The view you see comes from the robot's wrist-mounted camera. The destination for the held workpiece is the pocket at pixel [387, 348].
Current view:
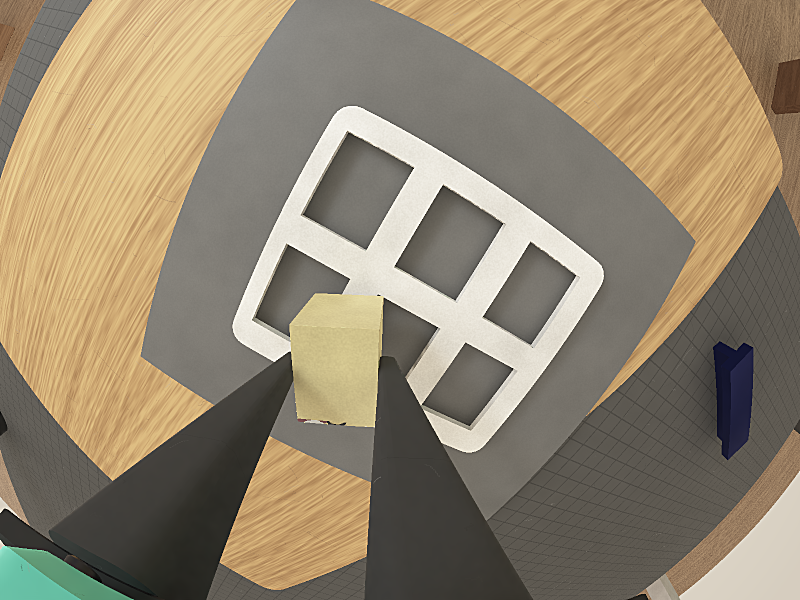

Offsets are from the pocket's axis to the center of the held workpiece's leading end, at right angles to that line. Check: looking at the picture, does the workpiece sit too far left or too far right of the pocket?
Too far left
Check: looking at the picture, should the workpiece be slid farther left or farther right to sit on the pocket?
Farther right
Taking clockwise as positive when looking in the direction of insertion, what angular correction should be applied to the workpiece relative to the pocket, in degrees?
27.4°
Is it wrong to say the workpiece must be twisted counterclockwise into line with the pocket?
Yes
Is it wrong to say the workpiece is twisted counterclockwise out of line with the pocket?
No
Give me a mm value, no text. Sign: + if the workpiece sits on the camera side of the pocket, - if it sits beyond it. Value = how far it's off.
5.6
